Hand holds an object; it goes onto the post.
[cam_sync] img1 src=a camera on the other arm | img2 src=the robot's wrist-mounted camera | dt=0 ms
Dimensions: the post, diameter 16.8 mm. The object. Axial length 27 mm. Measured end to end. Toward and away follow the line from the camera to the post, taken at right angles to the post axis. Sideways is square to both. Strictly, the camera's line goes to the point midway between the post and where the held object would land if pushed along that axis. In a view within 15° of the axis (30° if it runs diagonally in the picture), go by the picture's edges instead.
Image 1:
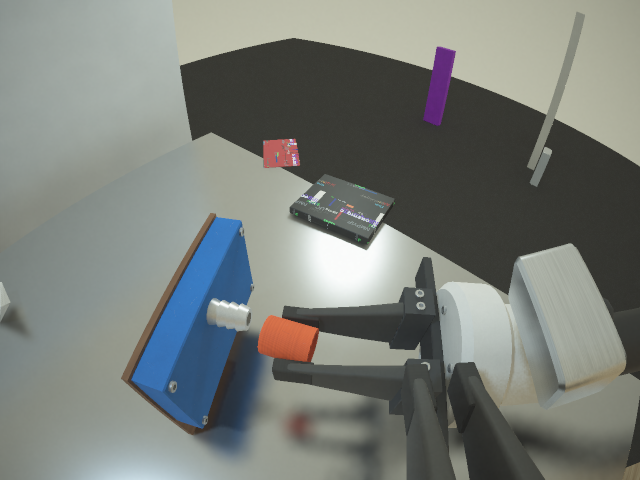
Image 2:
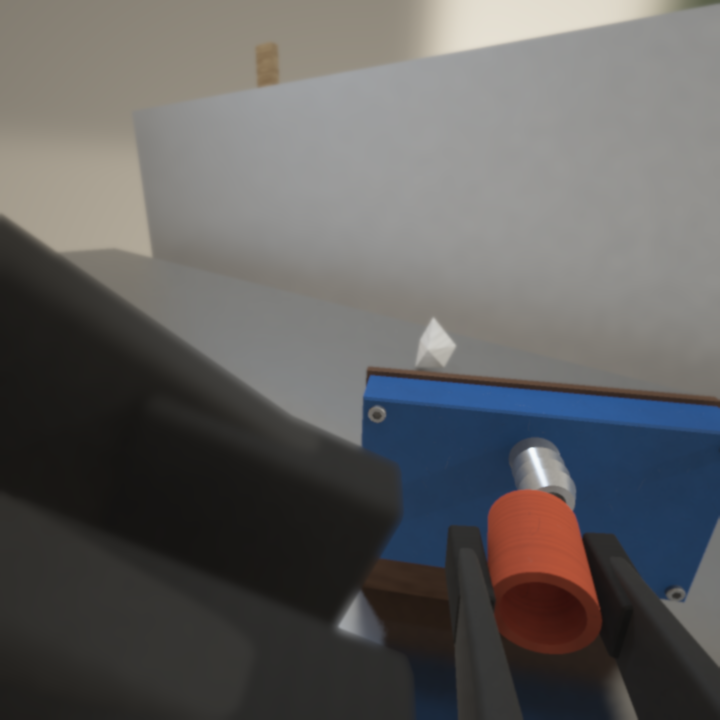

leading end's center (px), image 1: (265, 334)
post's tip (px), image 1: (248, 319)
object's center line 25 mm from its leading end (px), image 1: (308, 347)
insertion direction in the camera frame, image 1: [-0.99, -0.14, 0.10]
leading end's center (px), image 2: (531, 524)
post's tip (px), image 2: (551, 503)
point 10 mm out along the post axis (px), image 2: (560, 528)
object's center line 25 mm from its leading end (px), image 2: (540, 604)
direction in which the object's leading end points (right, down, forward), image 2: [0.27, -0.33, 0.90]
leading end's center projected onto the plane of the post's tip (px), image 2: (522, 493)
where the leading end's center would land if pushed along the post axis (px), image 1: (243, 329)
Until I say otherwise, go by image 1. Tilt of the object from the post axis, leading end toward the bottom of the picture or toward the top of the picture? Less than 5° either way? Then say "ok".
up
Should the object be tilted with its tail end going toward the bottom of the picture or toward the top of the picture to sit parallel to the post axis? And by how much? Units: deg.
up, 6°
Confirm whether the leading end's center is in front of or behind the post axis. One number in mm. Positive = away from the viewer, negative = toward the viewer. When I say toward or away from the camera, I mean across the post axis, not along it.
-6
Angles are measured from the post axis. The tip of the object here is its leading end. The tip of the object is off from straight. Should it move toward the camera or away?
toward
